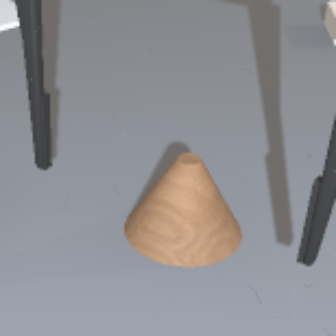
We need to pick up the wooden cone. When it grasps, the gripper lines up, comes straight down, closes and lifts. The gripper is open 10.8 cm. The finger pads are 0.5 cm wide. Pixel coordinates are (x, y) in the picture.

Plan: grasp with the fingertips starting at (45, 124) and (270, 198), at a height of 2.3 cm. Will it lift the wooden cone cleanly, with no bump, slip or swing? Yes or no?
No
